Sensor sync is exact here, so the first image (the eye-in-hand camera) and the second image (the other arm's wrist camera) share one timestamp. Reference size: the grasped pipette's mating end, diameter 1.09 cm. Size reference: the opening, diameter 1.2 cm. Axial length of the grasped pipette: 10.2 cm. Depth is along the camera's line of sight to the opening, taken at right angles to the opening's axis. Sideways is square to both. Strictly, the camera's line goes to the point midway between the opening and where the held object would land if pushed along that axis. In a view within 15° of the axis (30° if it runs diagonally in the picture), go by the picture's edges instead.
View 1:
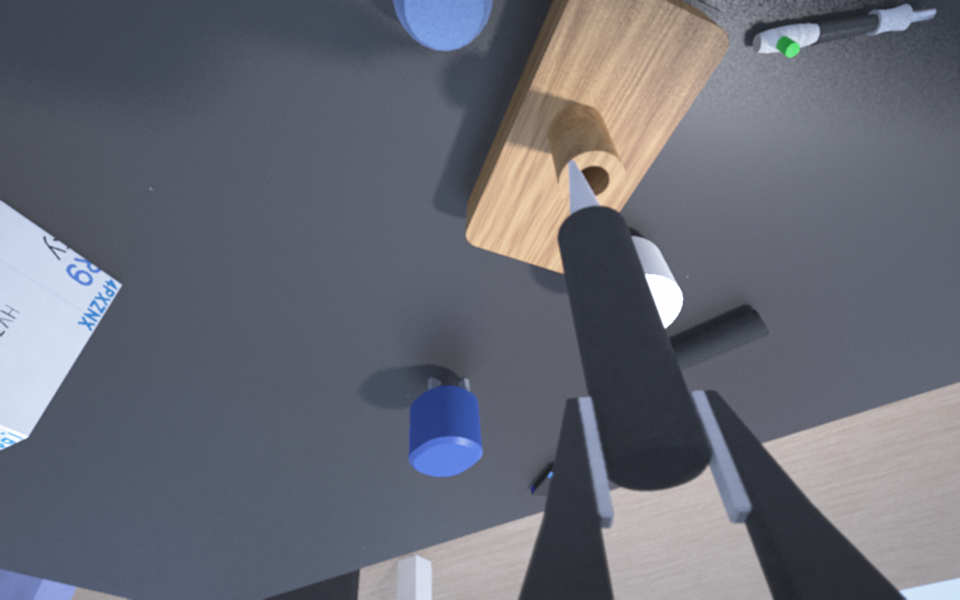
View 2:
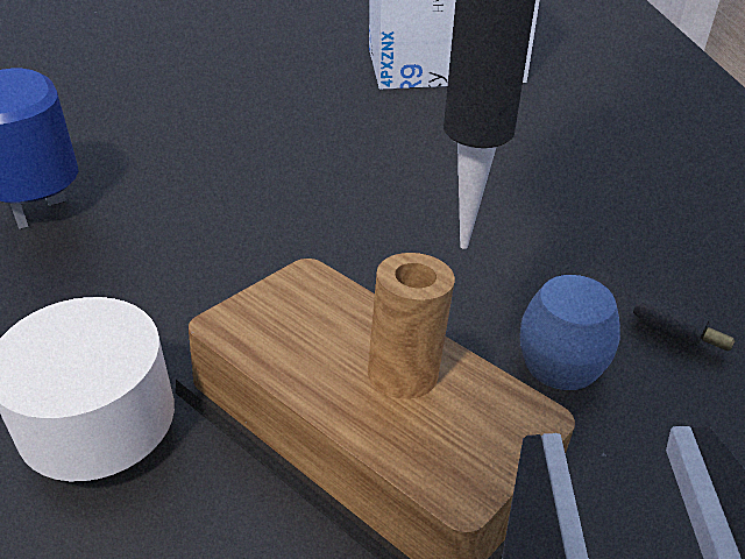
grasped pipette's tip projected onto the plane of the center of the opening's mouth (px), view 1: (568, 152)
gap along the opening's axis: 7.7 mm
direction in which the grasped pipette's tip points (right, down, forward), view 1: [-0.02, -0.70, 0.71]
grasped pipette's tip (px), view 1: (571, 163)
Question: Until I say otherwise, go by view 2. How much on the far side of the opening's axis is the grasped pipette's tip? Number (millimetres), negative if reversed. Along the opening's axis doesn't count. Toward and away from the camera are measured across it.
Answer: 6.7
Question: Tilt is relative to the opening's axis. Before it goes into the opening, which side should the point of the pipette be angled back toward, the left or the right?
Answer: It should be angled back toward the left.
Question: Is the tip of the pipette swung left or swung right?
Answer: It's swung right.
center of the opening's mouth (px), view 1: (591, 181)
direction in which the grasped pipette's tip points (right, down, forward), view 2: [-0.03, 0.79, 0.61]
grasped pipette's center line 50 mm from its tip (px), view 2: (485, 79)
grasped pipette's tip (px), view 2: (464, 246)
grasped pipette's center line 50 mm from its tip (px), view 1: (601, 268)
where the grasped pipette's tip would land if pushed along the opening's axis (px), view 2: (460, 268)
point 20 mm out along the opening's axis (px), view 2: (423, 215)
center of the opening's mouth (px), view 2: (415, 275)
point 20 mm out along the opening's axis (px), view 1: (601, 214)
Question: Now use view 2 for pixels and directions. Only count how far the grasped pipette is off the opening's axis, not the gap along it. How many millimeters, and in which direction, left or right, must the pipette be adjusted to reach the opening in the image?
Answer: 12.3 mm, left
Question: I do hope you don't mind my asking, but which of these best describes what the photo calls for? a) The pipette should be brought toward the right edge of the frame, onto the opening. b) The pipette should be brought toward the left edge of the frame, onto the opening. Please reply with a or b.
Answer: b
